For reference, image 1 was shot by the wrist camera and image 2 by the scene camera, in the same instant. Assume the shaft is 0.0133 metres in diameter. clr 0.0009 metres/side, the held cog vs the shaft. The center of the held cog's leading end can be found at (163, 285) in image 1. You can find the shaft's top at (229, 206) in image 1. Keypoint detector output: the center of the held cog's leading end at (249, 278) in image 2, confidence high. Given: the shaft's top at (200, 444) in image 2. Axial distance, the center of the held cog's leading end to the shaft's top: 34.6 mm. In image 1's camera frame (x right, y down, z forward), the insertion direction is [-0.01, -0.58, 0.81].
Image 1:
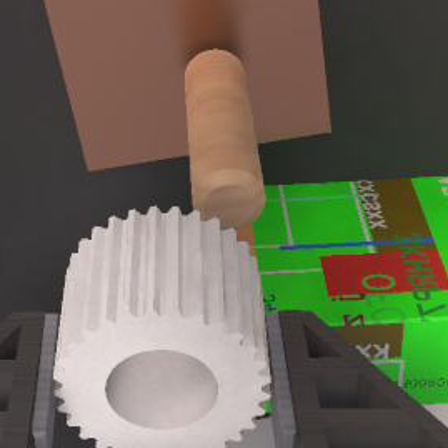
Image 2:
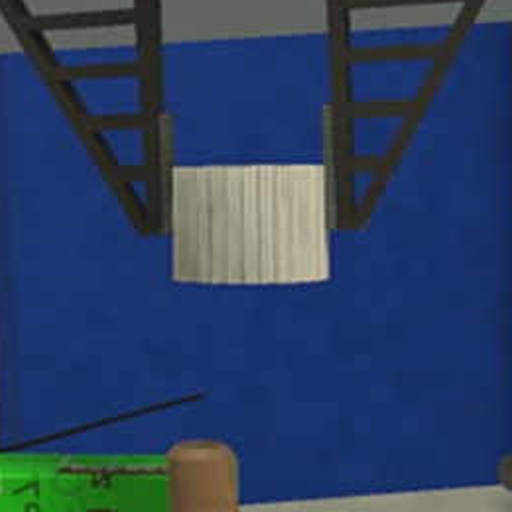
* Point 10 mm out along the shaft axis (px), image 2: (198, 395)
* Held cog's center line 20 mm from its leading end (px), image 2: (248, 176)
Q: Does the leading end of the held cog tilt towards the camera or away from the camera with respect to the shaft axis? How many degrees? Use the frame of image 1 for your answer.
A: Towards, 3°
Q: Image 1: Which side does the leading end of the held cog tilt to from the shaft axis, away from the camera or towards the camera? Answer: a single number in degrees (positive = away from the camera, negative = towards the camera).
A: -3
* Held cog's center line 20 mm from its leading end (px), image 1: (161, 380)
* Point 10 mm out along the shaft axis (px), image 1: (233, 238)
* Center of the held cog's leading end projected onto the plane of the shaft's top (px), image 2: (257, 453)
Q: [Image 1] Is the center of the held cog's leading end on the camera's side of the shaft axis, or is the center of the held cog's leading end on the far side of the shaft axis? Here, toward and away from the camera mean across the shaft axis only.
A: Camera's side
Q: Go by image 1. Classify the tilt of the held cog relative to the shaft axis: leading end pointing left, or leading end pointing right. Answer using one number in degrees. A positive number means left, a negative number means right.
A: -2
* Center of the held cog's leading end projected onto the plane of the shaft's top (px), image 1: (160, 165)
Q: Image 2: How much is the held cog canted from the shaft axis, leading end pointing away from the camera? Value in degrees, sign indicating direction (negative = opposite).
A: -3
